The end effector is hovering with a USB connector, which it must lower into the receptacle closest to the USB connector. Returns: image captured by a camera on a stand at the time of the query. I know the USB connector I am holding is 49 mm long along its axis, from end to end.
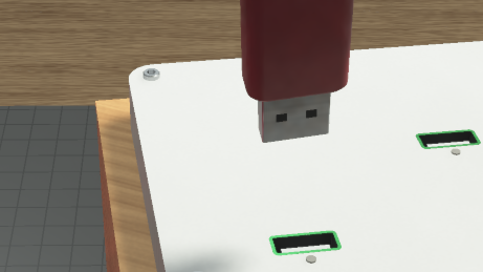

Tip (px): (293,130)
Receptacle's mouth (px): (305,242)
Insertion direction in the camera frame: [-0.01, 0.77, 0.64]
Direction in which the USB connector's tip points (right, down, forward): [0.03, 0.64, 0.77]
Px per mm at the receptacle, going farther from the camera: 3.3
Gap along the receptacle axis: 26.4 mm
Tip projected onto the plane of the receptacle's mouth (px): (285,245)
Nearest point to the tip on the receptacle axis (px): (314,128)
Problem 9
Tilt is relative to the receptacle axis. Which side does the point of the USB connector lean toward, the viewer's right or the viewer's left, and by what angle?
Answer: The viewer's right, 2°
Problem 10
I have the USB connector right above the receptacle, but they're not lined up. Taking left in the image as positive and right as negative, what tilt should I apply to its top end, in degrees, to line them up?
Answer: -2°
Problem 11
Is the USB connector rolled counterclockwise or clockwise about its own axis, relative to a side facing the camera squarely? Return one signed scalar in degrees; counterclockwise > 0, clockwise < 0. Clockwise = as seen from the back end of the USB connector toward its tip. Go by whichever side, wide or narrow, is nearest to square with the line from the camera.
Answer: 13
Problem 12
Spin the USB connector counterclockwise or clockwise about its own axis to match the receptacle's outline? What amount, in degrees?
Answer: 0 deg
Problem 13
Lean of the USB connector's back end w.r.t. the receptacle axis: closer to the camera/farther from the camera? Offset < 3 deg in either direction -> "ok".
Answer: Closer
